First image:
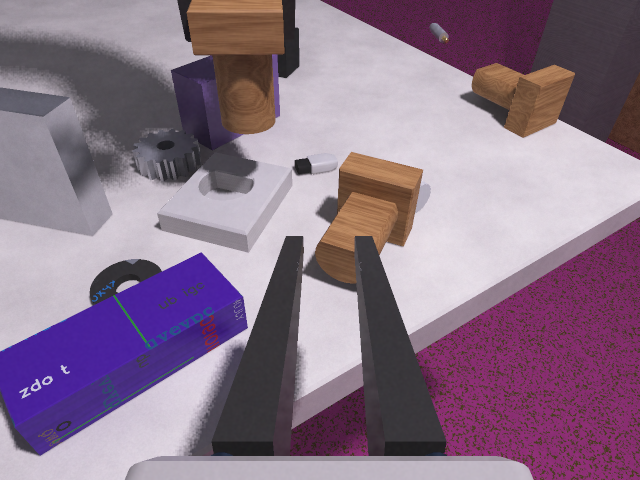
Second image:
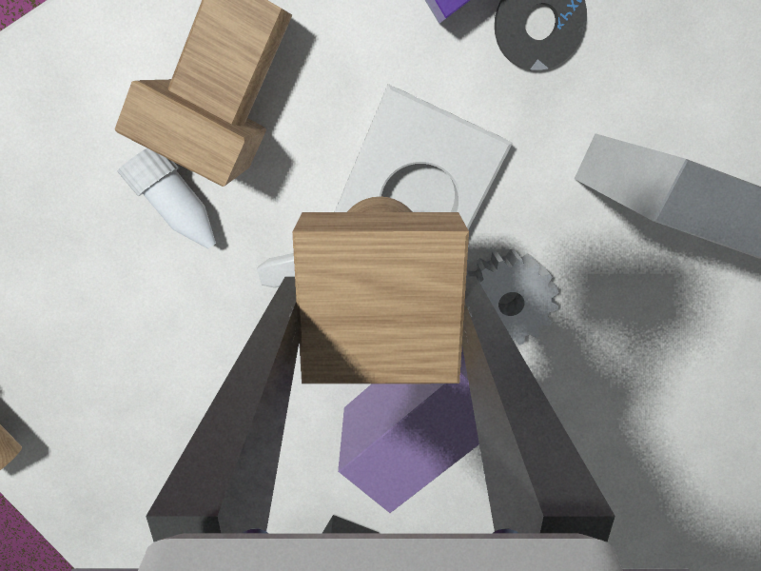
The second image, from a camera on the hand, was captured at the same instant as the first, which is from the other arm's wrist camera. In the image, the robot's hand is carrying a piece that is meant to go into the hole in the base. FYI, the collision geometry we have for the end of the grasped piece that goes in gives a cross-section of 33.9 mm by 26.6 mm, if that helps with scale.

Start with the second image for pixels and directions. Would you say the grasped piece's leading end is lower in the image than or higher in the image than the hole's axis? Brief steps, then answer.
Leading end at (379, 237), hole at (419, 203)
Gap along the axis ≈ 44.2 mm
Pushed straight in, it lands at (379, 212)
Its miss has a component of 8.7 px down in the image
Scale that way ≈ 2.06 px/mm
Offset = 8.7 / 2.06 = 4.2 mm
So: lower
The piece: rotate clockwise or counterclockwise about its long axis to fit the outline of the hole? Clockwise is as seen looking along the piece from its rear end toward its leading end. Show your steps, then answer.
Across its leading end, its midline runs from (337, 237) to (421, 237)
Matched to the hole, that would run from (341, 221) to (417, 253)
So it's rolled about 24° counterclockwise
So: clockwise
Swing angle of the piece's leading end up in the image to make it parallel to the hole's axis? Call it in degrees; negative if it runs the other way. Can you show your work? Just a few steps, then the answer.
Leading end at (379, 237)
50 mm back along its center line: (380, 283)
If it were straight, that would be at (380, 281)
The difference has a component of 2.4 px down in the image
At about 2.93 px/mm, that's 2.4 / 2.93 = 0.8 mm
Its rear end leans asin(0.8 / 50) = 1° that way, so its leading end points up in the image
So: -1
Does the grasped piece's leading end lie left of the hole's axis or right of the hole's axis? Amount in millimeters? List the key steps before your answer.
Leading end at (379, 237), hole at (419, 203)
Gap along the axis ≈ 44.2 mm
Pushed straight in, it lands at (379, 212)
Its miss has a component of 40.5 px left
Scale that way ≈ 2.1 px/mm
Offset = 40.5 / 2.1 = 19.3 mm
So: left, 19.3 mm
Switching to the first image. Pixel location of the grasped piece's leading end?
(248, 121)
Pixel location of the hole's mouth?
(226, 182)
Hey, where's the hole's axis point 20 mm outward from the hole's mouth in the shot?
(222, 158)
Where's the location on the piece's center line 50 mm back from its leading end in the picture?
(241, 40)
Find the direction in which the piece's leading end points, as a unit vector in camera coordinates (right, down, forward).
[-0.03, 0.74, 0.67]
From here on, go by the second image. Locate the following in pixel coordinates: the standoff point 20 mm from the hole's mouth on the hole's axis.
(423, 213)
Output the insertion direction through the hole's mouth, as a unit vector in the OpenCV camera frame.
[-0.01, -0.36, 0.93]
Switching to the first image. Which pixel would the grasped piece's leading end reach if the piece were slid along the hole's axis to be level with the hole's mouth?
(254, 178)
